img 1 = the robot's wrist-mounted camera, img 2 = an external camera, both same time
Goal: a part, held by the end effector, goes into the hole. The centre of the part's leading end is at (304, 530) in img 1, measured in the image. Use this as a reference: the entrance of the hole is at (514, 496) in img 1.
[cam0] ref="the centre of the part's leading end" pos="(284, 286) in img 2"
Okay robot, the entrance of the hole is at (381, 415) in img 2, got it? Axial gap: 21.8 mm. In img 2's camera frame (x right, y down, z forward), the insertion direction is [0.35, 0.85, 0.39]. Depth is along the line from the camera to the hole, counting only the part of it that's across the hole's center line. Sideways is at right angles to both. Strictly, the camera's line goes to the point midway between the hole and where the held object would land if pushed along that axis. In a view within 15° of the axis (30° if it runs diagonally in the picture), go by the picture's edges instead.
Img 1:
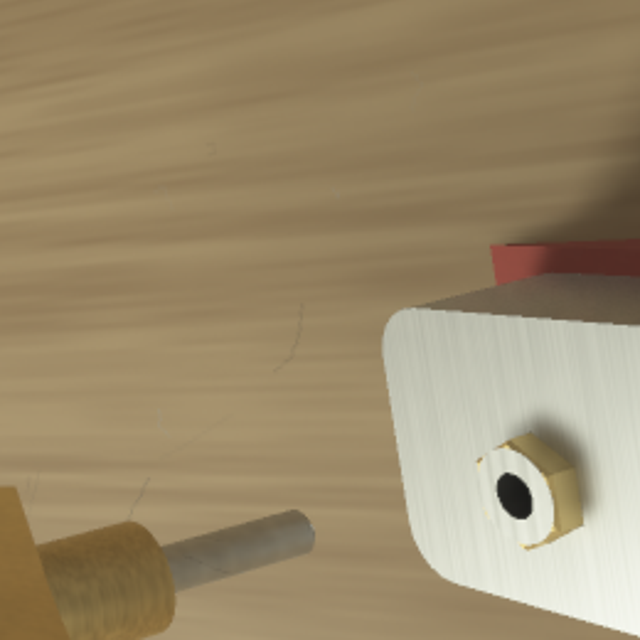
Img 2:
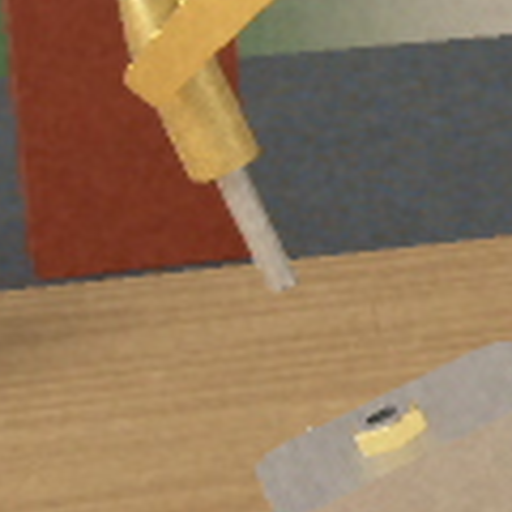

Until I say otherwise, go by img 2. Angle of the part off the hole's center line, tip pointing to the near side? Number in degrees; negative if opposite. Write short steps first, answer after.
If it were straight, the part would be seen about 73° from end-on
It's seen about 75° from end-on
Its tail end leans 75 - 73 = 2° to the far side, so its tip points to the near side
Answer: 2
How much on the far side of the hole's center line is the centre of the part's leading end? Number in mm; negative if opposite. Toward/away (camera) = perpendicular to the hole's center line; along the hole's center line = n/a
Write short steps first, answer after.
Img 2: tip at (284, 286), hole at (381, 415)
Img 1: tip at (304, 530), hole at (514, 496)
Let g be the gap along the axis, d the offset away from img 2's camera, and s the offset to the right in img 2
s ≈ -3.9 mm
In img 2 it looks 21.0 mm out along the axis: 0.94 g + 0.34 d = 21.0
In img 1 it looks -2.8 mm across the axis (down is positive): -0.92 d + 0.38 s = -2.8
Solving: g = 21.8 mm, d = 1.4 mm
Answer: 1.4
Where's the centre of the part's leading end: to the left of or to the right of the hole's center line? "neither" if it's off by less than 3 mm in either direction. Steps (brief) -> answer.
Tip at (284, 286), hole at (381, 415)
Gap along the axis ≈ 21.8 mm
Pushed straight in, it lands at (353, 425)
Its miss has a component of 29.6 px left
Scale that way ≈ 7.53 px/mm
Offset = 29.6 / 7.53 = 3.9 mm
Answer: left
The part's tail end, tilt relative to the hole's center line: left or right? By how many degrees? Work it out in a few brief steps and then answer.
Tip at (284, 286)
30 mm back along its center line: (185, 82)
If it were straight, that would be at (183, 84)
The difference has a component of 2.9 px right
At about 7.92 px/mm, that's 2.9 / 7.92 = 0.4 mm
Its tail end leans asin(0.4 / 30) = 1° that way, so its tip points left
Answer: 1 degree right
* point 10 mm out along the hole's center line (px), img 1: (435, 522)
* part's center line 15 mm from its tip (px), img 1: (170, 568)
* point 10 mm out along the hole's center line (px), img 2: (350, 352)
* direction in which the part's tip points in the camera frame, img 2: [0.35, 0.87, 0.36]
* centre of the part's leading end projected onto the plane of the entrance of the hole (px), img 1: (480, 474)
